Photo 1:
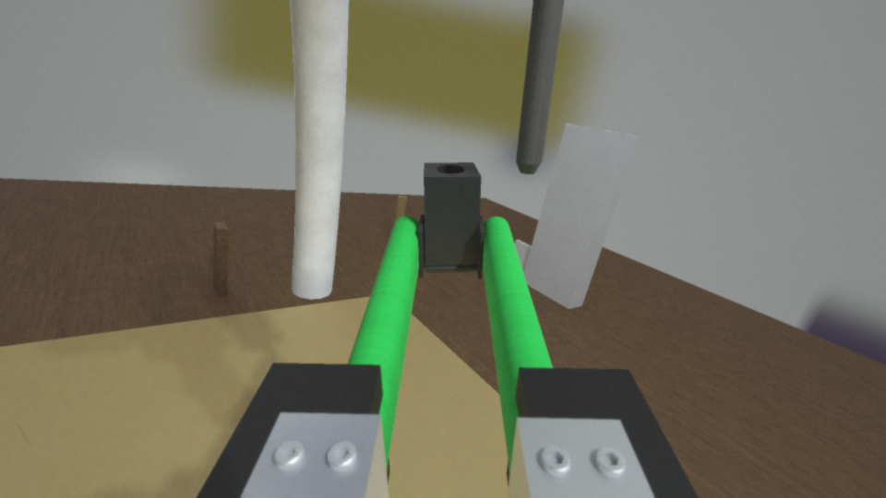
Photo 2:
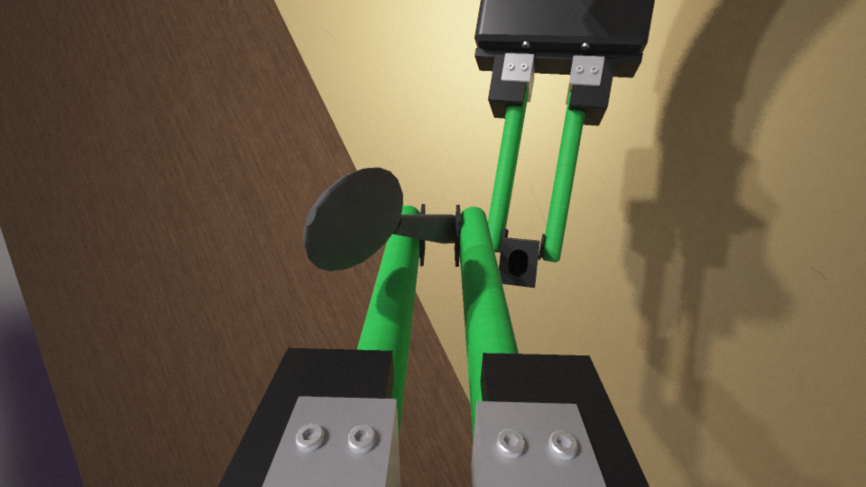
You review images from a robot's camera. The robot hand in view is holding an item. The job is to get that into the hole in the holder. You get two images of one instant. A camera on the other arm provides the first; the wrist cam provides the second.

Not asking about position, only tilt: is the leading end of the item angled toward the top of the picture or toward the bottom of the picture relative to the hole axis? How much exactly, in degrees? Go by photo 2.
down, 1 degree

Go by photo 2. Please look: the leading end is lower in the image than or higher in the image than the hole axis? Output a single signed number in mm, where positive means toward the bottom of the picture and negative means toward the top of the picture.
-18

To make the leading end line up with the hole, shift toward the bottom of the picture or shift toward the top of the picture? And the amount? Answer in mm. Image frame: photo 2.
down, 18 mm

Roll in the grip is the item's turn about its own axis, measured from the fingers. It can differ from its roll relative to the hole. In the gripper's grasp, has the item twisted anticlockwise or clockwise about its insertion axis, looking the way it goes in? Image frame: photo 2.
Clockwise

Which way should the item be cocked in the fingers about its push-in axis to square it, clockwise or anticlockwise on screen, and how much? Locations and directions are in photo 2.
anticlockwise, 27°

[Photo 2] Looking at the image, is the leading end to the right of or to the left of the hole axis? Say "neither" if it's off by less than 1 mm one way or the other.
left

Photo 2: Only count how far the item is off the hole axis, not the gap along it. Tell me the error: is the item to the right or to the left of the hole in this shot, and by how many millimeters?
To the left, 26 millimeters

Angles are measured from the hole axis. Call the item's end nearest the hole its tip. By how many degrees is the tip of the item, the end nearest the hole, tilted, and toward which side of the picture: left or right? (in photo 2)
2° to the right

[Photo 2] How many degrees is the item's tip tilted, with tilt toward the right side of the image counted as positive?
2°

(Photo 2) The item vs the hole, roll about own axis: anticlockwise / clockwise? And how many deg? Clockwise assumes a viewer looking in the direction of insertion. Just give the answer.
clockwise, 22 degrees

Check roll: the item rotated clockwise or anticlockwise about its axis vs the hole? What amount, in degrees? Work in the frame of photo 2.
clockwise, 22 degrees
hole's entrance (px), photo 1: x=450, y=169
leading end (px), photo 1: x=527, y=171
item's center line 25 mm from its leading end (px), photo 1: x=536, y=97
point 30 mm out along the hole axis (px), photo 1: x=451, y=87
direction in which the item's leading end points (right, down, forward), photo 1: [-0.03, 0.91, 0.42]
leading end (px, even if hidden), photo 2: x=473, y=231
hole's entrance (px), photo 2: x=518, y=263
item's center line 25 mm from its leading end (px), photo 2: x=463, y=230
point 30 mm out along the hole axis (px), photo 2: x=514, y=268
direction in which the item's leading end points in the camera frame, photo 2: [0.30, -0.01, 0.95]
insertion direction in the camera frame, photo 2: [0.27, -0.03, 0.96]
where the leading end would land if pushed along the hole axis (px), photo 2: x=473, y=231
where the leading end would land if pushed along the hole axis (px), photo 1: x=527, y=177
